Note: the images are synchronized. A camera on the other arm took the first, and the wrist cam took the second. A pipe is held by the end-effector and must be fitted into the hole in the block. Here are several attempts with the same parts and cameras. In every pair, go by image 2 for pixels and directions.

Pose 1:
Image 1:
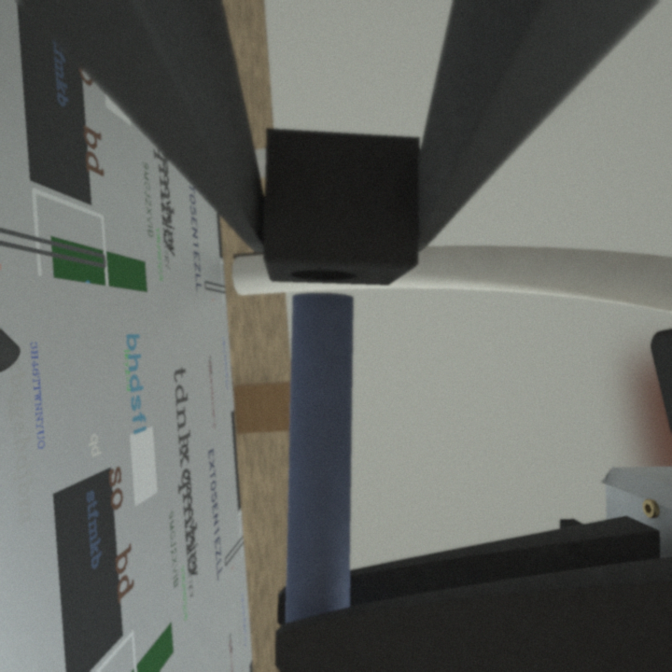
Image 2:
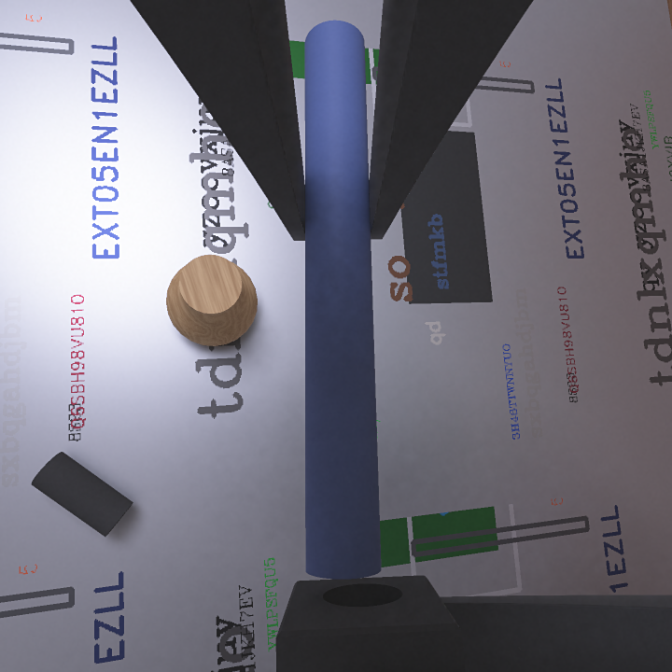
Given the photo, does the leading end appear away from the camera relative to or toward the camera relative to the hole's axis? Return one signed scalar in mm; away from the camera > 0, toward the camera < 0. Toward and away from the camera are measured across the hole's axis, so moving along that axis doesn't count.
-0.2
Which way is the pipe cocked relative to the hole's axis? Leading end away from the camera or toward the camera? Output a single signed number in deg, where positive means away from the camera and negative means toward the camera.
0
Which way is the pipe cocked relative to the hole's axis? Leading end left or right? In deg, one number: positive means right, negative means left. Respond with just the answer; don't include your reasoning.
-2
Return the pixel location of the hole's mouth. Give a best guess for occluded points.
(362, 594)
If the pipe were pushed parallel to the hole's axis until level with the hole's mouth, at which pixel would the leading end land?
(344, 595)
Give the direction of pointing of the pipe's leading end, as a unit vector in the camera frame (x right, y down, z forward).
[0.02, 0.98, -0.22]

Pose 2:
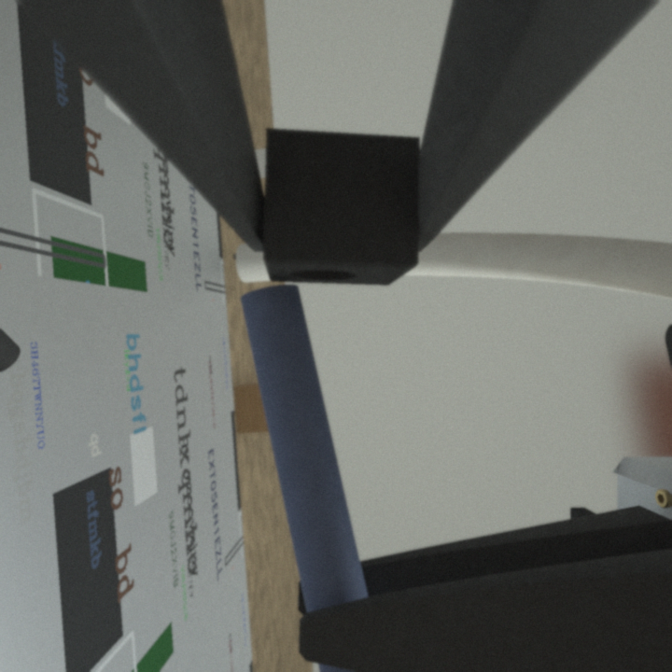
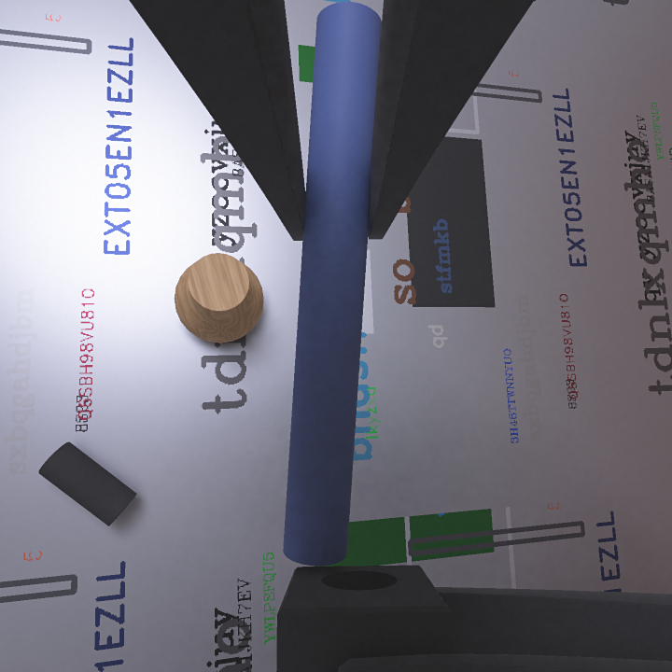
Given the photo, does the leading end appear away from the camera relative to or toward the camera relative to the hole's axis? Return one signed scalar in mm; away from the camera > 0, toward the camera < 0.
12.2
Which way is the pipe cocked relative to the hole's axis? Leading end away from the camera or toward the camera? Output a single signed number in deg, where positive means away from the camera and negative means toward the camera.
14
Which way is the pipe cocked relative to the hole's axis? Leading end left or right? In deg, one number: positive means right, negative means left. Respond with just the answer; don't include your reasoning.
-4
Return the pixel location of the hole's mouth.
(359, 579)
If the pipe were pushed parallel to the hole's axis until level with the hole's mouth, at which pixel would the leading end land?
(315, 566)
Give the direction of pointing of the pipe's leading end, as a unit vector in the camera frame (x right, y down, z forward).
[-0.06, 1.00, 0.01]

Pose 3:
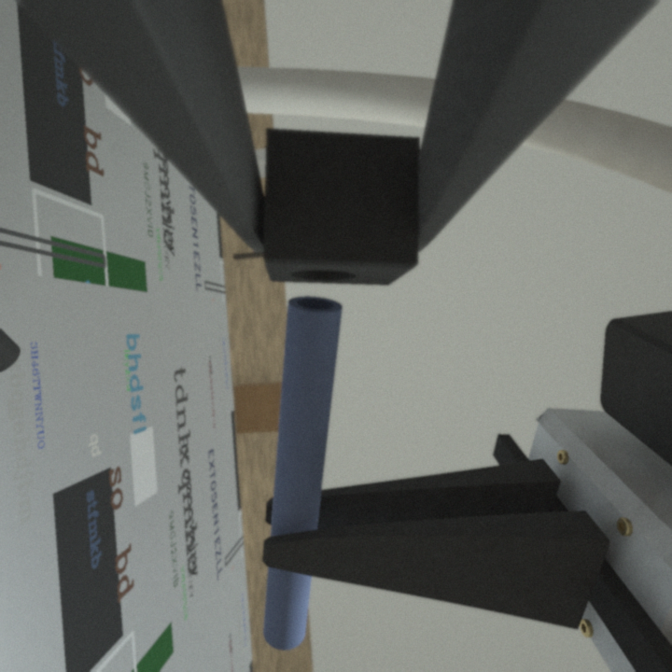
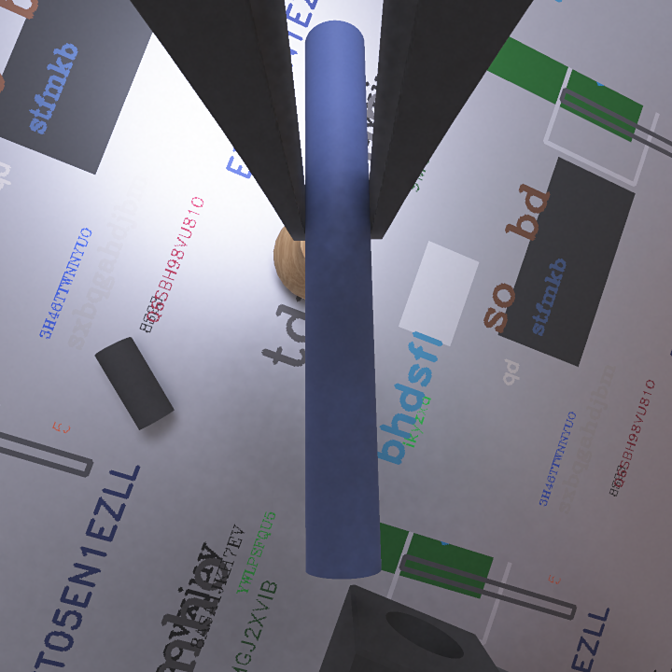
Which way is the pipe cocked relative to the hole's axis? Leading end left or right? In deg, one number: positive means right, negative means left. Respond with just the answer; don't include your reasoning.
22
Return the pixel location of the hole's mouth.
(424, 633)
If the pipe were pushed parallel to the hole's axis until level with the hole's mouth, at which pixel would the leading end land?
(334, 594)
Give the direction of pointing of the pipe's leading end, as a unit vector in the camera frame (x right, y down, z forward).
[0.02, 0.98, -0.22]

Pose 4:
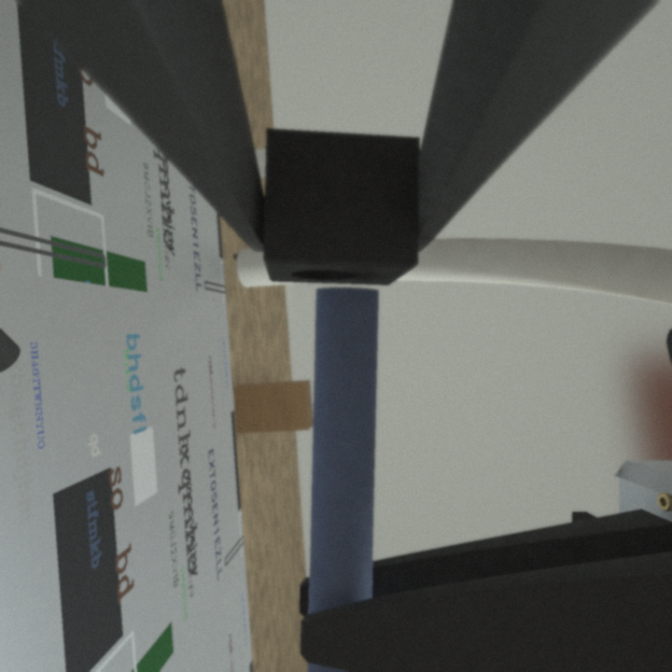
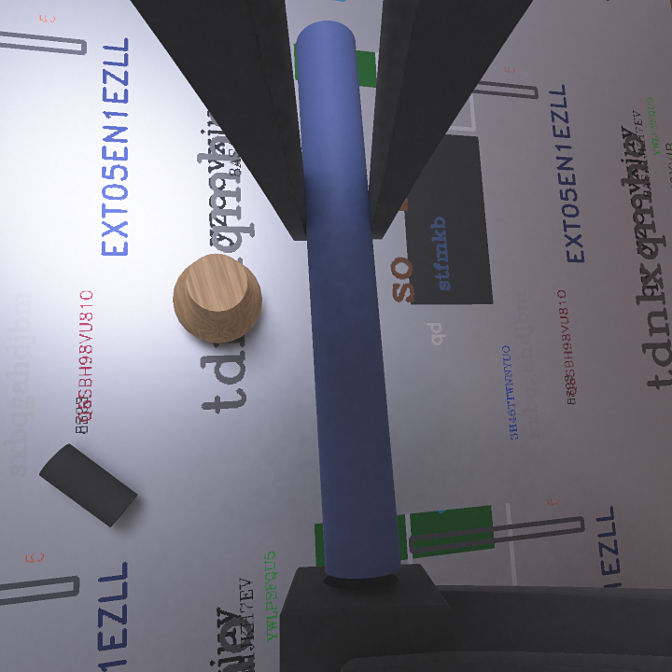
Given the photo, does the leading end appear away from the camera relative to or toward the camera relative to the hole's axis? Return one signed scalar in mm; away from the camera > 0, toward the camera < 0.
-5.3
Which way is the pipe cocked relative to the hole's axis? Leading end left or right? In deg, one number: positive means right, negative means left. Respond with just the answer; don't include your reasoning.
2
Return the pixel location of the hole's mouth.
(360, 579)
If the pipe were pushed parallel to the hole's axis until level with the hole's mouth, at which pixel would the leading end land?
(363, 586)
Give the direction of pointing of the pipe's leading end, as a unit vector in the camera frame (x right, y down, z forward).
[0.07, 0.97, -0.22]
